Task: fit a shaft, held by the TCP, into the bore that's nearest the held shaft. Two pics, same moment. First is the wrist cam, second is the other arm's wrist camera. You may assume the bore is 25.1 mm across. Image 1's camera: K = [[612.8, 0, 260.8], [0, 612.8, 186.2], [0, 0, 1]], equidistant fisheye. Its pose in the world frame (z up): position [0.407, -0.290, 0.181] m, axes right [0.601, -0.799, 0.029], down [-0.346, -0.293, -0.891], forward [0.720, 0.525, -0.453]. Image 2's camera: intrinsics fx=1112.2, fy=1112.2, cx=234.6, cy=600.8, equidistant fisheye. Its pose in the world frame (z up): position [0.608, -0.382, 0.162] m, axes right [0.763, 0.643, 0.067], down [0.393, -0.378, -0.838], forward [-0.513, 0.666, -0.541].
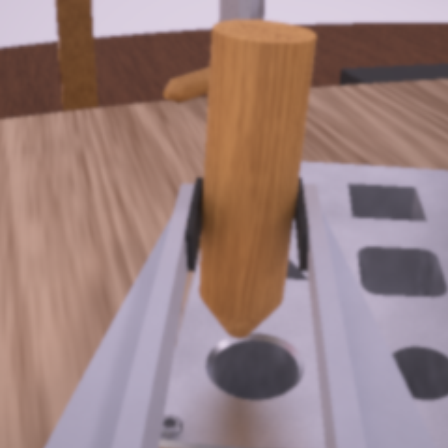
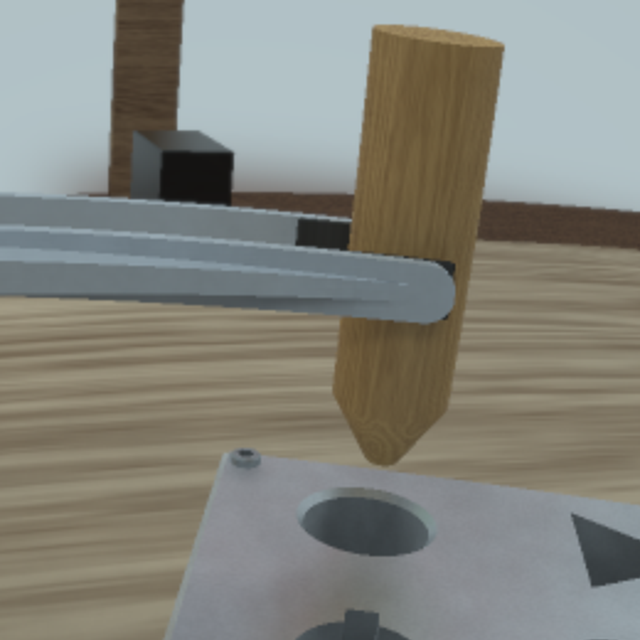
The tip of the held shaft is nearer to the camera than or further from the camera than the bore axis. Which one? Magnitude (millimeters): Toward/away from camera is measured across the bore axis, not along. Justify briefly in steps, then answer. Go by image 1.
Image 1: lower end at (238, 330), bore at (255, 364)
Image 2: lower end at (381, 457), bore at (367, 519)
Let g be the gap along the axis, d the offset away from image 1's camera, and s the offset to the right in image 1
s ≈ -4.9 mm
In image 1 it looks 9.4 mm out along the axis: 0.72 g + 0.69 d + 0.01 s = 9.4
In image 2 it looks 1.1 mm across the axis (right is positive): 0.99 d + 0.12 s = 1.1
Solving: g = 11.5 mm, d = 1.7 mm
Final answer: further, 1.7 mm
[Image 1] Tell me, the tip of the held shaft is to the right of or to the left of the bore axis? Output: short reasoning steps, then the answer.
Lower end at (238, 330), bore at (255, 364)
Gap along the axis ≈ 11.4 mm
Pushed straight in, it lands at (237, 360)
Its miss has a component of 17.4 px to the left
Scale that way ≈ 3.51 px/mm
Offset = 17.4 / 3.51 = 5.0 mm
Final answer: left
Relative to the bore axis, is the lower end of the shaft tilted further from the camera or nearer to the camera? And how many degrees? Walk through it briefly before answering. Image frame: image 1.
If it were straight, the shaft would be seen about 50° from end-on
It's seen about 50° from end-on
Its upper end leans 50 - 50 = 0°
Final answer: 0°
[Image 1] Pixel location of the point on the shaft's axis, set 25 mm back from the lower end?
(244, 255)
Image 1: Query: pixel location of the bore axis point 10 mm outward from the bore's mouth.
(256, 338)
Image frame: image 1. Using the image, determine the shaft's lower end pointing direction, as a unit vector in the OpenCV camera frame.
[-0.09, 0.89, 0.45]
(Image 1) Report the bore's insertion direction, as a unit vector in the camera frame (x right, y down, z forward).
[-0.03, 0.89, 0.45]
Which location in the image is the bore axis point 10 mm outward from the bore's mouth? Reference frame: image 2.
(373, 474)
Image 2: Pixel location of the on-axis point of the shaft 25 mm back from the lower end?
(398, 340)
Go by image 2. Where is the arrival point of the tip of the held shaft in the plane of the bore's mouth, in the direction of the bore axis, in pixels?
(374, 508)
